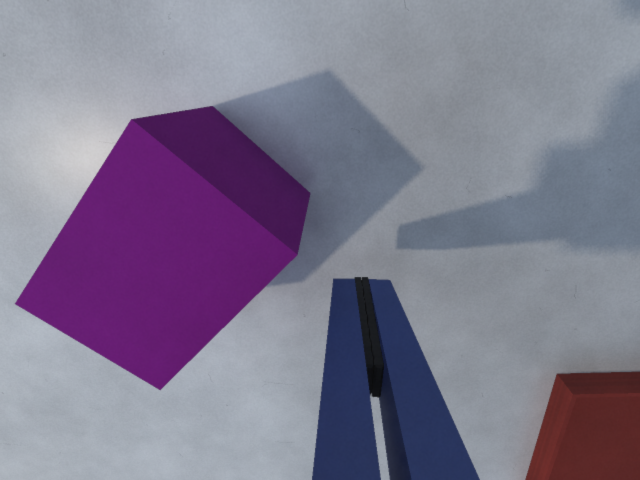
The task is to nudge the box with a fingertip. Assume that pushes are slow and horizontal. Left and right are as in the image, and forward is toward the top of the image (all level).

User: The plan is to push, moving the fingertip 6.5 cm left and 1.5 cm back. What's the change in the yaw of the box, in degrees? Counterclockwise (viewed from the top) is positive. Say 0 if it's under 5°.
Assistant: -25

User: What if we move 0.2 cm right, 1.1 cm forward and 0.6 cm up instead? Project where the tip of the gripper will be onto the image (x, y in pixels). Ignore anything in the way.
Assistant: (371, 269)

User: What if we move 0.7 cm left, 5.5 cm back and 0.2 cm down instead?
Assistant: (334, 405)

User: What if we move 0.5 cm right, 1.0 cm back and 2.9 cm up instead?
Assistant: (386, 387)

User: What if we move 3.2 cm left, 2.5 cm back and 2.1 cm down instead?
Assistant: (274, 310)

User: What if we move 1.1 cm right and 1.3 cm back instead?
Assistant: (391, 322)

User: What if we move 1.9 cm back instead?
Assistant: (357, 336)

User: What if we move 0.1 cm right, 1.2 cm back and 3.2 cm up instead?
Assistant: (371, 405)
